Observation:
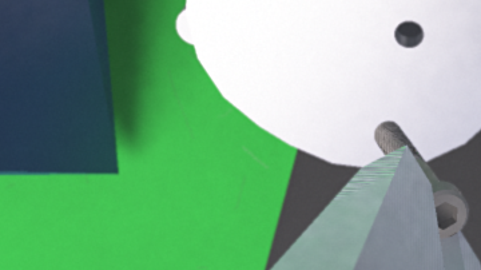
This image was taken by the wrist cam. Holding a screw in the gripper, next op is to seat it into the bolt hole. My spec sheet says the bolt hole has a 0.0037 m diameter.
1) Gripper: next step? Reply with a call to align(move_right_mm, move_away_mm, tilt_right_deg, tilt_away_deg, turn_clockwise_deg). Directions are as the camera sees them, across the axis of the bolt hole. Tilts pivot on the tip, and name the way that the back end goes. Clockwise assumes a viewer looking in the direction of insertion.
align(1.2, -0.9, -17, 8, 0)
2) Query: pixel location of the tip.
(387, 133)
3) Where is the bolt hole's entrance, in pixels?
(409, 34)
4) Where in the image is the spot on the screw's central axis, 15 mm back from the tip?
(427, 191)
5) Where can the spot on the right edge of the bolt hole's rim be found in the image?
(424, 36)
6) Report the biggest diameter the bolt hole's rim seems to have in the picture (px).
30
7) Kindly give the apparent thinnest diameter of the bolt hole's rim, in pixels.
28
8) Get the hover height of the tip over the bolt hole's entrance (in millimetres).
24.7
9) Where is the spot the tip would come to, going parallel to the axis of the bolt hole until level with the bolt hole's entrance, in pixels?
(398, 40)
